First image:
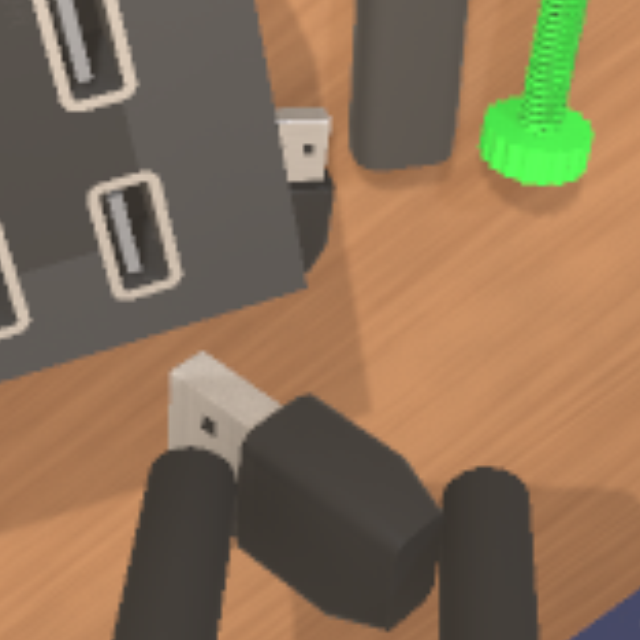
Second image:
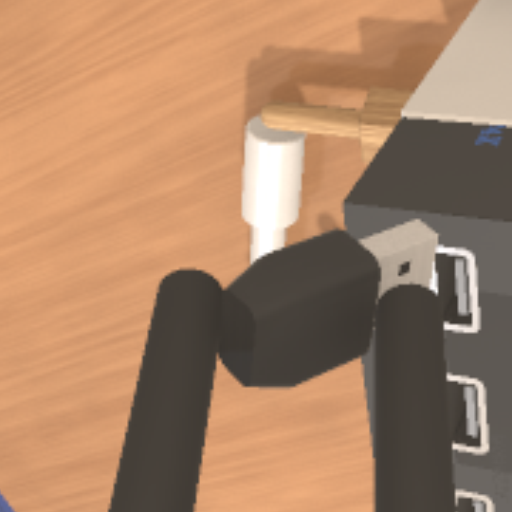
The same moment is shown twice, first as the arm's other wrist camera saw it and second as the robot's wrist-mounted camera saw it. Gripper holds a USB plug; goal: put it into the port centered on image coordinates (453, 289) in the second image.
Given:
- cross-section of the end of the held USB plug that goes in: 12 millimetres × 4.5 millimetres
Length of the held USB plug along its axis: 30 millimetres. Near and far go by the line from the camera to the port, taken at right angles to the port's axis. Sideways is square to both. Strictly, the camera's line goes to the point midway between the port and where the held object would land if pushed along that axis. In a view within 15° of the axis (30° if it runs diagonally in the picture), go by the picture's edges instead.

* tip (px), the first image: (183, 404)
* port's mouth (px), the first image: (135, 237)
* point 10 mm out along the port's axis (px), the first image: (156, 296)
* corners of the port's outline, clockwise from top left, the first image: (97, 194), (147, 180), (171, 277), (124, 292)
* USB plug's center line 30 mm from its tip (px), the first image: (414, 572)
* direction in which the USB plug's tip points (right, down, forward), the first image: [-0.77, -0.43, 0.47]
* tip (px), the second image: (423, 262)
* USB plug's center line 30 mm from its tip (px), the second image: (237, 337)
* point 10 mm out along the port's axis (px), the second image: (432, 331)
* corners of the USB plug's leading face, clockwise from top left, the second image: (418, 217), (440, 234), (427, 307), (406, 289)
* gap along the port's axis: 12 mm
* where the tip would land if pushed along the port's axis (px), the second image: (448, 216)
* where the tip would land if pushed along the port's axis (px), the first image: (158, 332)

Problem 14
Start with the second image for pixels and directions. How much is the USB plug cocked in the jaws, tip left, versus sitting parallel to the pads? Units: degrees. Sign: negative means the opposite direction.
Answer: -51

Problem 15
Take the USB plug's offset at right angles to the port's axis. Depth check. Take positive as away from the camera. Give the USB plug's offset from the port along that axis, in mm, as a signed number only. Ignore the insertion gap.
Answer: -11

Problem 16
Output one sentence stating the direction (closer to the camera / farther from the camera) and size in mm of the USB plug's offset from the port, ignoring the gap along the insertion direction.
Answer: The USB plug is 11 mm closer to the camera.

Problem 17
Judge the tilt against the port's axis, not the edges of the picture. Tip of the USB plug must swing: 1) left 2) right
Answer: 1

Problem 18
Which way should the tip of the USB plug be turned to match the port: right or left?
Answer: Left

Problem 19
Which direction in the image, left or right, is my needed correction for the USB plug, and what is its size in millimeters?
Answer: Right, 6 mm

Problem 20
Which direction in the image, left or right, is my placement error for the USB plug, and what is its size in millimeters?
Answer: Left, 6 mm

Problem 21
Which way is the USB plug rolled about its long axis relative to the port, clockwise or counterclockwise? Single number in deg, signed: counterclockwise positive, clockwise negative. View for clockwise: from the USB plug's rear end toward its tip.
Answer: -11

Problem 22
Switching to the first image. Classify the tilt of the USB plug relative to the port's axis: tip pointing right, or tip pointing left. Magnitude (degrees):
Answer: left, 29°

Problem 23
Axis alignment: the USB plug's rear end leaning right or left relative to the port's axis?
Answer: right
